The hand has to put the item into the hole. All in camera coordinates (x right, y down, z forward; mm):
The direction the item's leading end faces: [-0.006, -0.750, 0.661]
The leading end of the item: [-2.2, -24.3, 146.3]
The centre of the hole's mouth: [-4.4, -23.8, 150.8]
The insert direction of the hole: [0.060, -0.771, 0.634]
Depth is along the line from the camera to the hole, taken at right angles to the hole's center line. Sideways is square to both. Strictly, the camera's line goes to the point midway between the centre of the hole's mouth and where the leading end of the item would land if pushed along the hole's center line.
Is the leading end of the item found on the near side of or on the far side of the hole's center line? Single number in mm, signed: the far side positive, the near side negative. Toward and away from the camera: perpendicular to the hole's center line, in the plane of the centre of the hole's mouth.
-4.0

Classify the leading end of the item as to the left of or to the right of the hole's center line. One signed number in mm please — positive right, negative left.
2.0

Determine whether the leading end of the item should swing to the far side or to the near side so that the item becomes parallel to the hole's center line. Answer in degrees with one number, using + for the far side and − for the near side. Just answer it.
-2

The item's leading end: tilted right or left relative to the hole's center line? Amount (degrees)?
left, 4°
